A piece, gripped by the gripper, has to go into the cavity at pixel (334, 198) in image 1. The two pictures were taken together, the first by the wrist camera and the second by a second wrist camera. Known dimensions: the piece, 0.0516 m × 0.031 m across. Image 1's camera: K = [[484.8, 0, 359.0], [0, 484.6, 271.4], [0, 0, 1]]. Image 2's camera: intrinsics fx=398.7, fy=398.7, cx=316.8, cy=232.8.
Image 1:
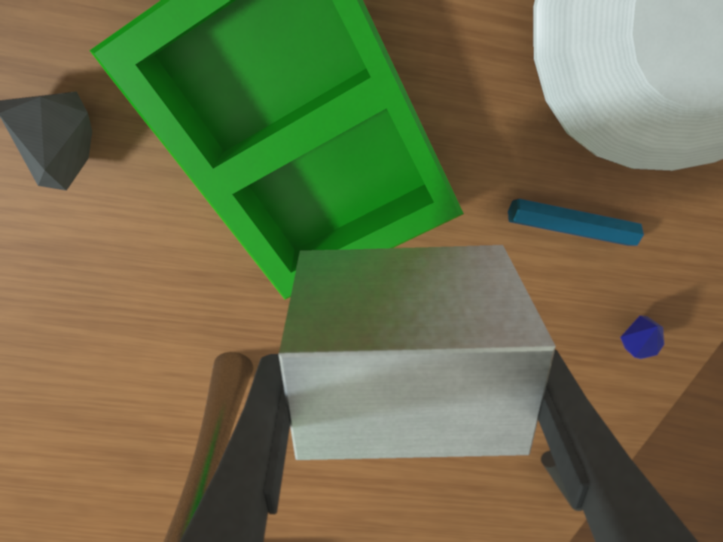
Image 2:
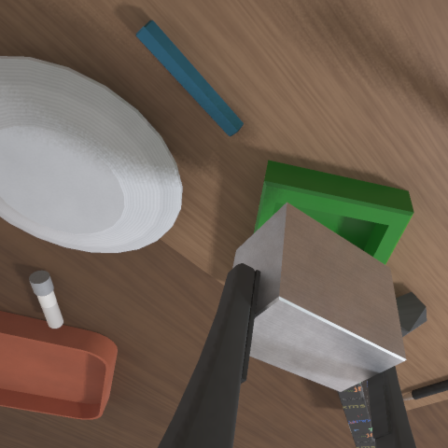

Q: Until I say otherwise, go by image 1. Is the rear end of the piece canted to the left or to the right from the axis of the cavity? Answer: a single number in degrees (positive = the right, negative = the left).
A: -1

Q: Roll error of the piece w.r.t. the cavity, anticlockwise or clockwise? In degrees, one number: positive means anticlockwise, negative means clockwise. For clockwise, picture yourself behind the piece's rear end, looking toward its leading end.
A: -27

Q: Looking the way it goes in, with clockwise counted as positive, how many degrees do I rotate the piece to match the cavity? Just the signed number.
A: -27

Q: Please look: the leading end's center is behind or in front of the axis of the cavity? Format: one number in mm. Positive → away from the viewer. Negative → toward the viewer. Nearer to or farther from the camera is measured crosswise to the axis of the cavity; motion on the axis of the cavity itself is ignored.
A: 15.3

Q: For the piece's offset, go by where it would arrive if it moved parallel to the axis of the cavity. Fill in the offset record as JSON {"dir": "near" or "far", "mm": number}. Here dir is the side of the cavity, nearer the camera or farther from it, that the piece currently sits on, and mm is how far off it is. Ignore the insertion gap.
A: {"dir": "far", "mm": 15.3}
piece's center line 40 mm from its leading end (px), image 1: (414, 409)
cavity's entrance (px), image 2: (324, 239)
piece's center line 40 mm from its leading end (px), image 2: (314, 352)
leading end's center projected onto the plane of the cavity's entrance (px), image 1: (390, 236)
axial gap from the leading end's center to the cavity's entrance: 34.2 mm
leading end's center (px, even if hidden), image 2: (315, 258)
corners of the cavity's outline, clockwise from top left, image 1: (231, 194), (386, 108), (434, 202), (290, 273)

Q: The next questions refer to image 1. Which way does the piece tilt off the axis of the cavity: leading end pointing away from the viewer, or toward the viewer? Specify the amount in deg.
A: away, 1°

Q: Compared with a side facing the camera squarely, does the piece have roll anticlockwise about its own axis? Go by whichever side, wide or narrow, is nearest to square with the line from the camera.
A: no
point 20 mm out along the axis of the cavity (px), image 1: (332, 227)
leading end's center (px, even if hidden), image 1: (400, 296)
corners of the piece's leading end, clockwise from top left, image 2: (238, 249), (287, 202), (388, 267), (336, 301)

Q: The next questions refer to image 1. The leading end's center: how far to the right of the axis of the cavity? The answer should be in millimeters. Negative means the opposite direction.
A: 17.1
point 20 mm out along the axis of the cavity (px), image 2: (324, 270)
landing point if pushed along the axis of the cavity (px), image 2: (316, 203)

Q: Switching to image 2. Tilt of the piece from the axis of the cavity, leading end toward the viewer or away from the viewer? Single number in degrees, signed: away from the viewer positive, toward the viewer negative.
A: -1

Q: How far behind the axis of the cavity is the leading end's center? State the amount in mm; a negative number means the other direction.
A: -22.6

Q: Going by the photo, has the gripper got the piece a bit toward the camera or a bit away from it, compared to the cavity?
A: A bit toward the camera, 22.6 mm.

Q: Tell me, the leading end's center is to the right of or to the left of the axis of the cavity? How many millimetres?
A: left, 3.9 mm
